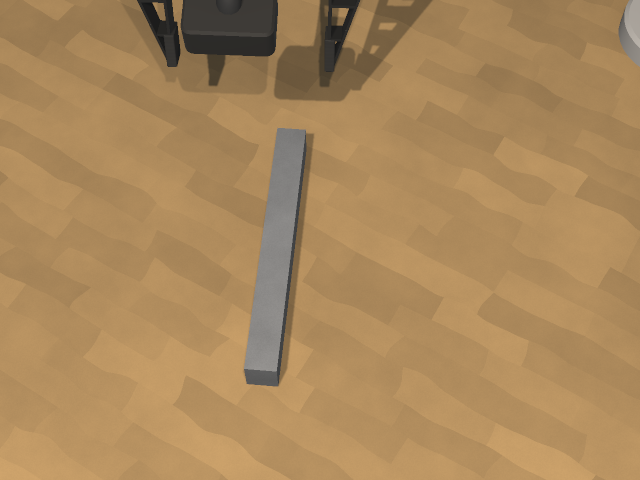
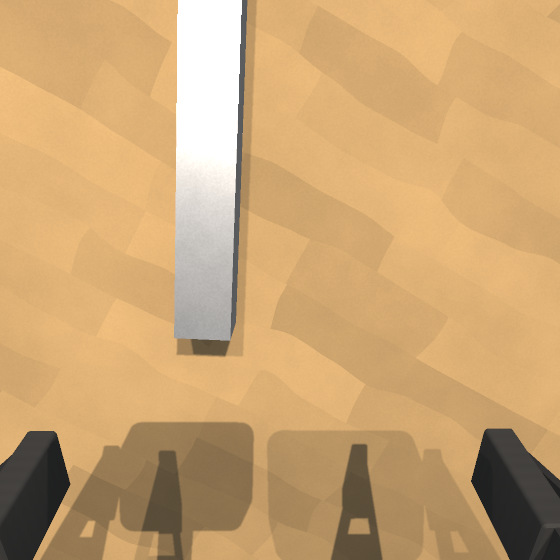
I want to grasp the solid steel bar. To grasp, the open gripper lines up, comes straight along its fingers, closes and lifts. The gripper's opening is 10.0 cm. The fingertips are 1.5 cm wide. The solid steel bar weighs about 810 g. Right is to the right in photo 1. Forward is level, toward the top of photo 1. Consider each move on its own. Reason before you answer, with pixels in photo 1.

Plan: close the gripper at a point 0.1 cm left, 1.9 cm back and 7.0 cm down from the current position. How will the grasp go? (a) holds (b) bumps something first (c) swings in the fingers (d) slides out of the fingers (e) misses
Open fingertips: (188, 141) and (323, 145)
Their height above the table: 1.7 cm
Way in: clear.
The fingers overlap it by 1.1 cm from their tips.
Width at the pads: 2.2 cm
Once gripped, the pads press on it head-on.
Weight: about 810 g
Center of mass: (277, 250)
That's more twist than the pads can resist.
Answer: c

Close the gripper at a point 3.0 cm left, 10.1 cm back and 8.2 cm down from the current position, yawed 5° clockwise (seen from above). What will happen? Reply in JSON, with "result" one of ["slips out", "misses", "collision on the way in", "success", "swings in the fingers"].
Open fingertips: (143, 241) and (282, 257)
Their height above the table: 0.5 cm
Way in: a finger hits the solid steel bar at (285, 224).
Answer: {"result": "collision on the way in"}

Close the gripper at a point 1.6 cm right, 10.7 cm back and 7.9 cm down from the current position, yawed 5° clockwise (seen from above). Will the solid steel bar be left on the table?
Open fingertips: (206, 246) and (347, 263)
Their height above the table: 0.8 cm
Way in: clear.
The fingers overlap it by 2.1 cm from their tips.
Width at the pads: 2.1 cm
Once gripped, the pads press on it head-on.
Weight: about 810 g
Center of mass: (277, 250)
The pads can hold that.
Answer: No

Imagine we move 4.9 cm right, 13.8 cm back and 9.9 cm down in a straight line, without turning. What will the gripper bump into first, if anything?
Path of the gripper's tip: (251, 62) to (323, 307)
Height above the table: 8.7 cm to -1.3 cm
After 15.1 cm, a finger hits the table at (241, 261).
Answer: The table
